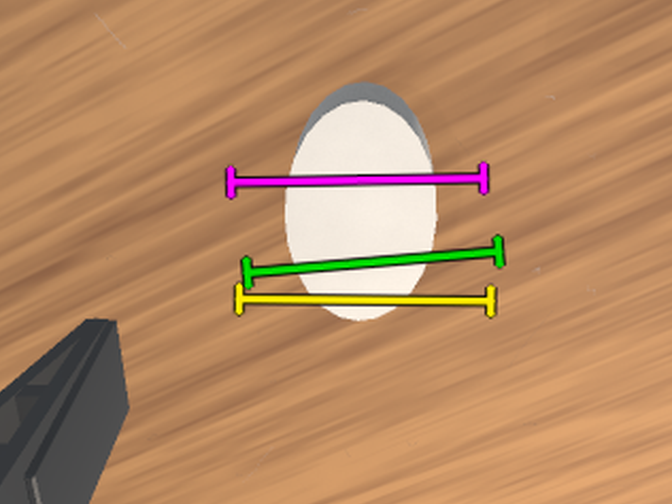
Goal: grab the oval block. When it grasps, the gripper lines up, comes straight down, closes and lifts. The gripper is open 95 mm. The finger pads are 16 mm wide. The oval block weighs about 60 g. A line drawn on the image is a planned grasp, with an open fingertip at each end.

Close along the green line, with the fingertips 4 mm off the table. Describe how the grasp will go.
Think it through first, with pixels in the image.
Open fingertips: (247, 272) and (498, 251)
Way in: clear.
The fingers overlap it by 15 mm from their tips.
Width at the pads: 45 mm
Once gripped, the pads press on it about 20° from head-on.
Weight: about 60 g
Center of mass: (361, 204), 28 mm horizontally from the middle of where it's gripped
The pads can hold that.
Answer: It's held firmly, and lifts cleanly.
